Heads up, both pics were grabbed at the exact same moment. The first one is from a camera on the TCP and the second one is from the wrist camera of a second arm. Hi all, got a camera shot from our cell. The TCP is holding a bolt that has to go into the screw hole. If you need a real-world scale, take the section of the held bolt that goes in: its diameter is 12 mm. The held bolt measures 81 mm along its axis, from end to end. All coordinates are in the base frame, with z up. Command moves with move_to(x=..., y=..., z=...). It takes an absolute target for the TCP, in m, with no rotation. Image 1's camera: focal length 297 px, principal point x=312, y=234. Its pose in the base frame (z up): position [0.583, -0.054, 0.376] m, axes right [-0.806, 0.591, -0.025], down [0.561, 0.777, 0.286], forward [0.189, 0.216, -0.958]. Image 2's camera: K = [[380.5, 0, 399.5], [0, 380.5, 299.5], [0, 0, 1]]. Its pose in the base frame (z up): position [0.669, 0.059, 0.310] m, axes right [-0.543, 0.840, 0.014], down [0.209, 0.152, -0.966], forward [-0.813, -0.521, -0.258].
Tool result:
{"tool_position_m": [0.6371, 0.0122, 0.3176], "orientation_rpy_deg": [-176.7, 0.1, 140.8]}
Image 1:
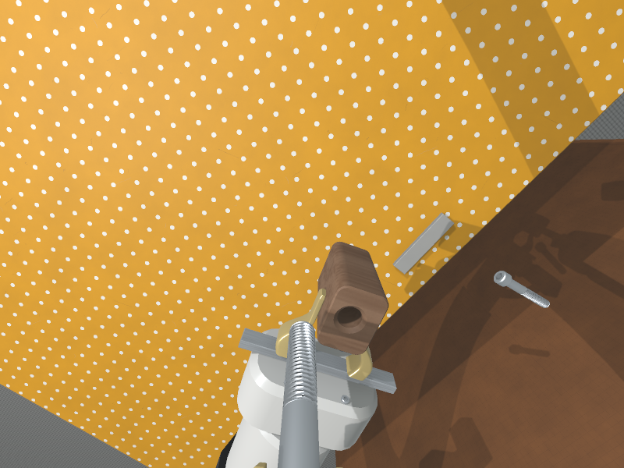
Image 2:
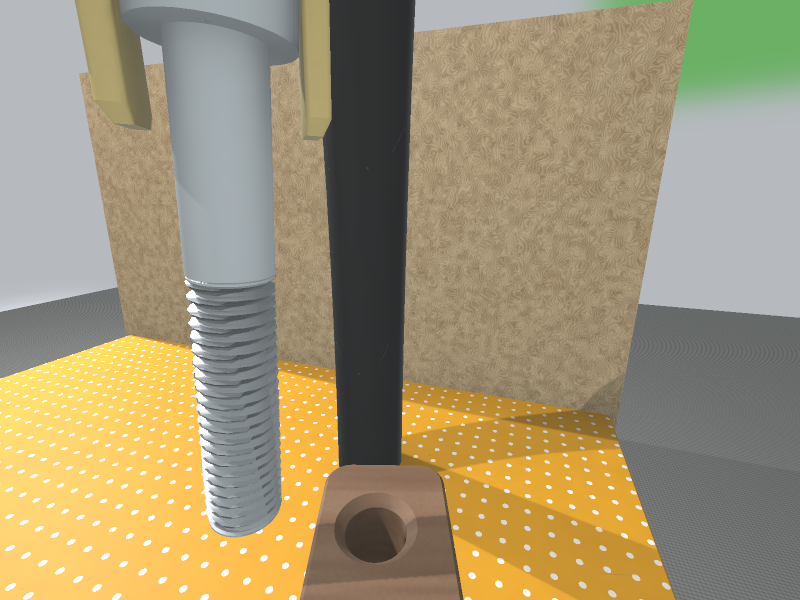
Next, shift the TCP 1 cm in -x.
move_to(x=0.6271, y=0.0122, z=0.3176)
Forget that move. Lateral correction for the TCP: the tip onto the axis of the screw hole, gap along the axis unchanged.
move_to(x=0.6193, y=0.0270, z=0.3176)
